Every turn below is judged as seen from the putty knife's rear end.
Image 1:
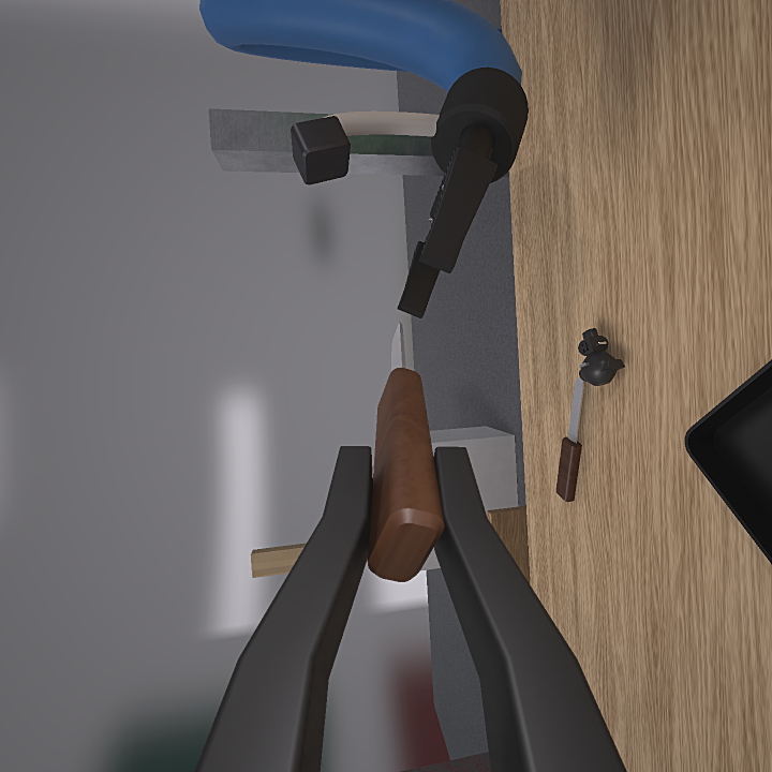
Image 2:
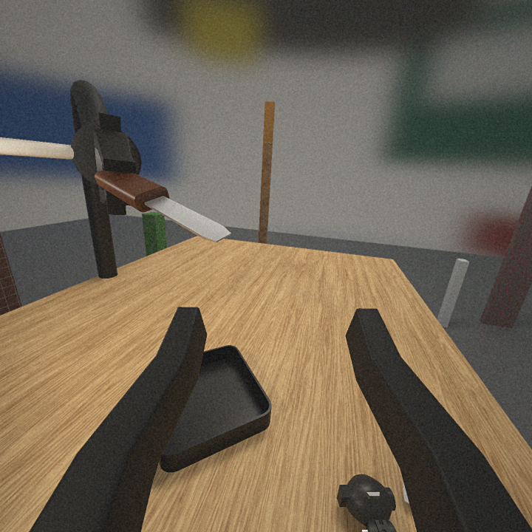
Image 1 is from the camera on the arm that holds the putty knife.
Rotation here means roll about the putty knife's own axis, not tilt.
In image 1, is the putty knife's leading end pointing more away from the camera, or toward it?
Away
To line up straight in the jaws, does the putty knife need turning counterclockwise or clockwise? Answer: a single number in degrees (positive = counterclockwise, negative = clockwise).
18
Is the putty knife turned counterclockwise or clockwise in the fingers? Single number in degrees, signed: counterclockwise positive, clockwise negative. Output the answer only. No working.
-18
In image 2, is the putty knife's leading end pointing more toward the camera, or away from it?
Toward
